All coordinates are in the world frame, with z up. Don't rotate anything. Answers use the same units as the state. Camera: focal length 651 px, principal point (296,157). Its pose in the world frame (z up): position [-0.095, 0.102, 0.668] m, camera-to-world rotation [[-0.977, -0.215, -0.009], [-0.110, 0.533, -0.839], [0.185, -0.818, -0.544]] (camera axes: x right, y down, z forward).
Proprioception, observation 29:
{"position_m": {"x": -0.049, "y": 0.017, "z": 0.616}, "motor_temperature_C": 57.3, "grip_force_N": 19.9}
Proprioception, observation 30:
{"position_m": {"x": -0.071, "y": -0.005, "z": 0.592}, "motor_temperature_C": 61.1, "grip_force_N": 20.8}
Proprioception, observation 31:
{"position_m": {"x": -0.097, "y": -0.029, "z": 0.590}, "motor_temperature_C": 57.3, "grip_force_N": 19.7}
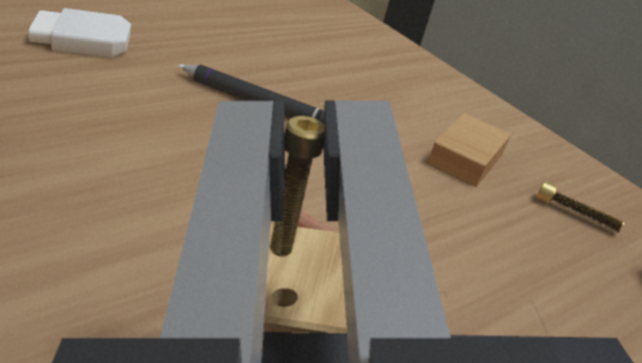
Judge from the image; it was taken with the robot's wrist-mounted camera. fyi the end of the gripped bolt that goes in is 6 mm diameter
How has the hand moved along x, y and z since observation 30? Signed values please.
{"x": -0.026, "y": -0.024, "z": -0.002}
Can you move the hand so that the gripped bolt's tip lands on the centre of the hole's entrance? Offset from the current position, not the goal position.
{"x": -0.004, "y": -0.002, "z": -0.018}
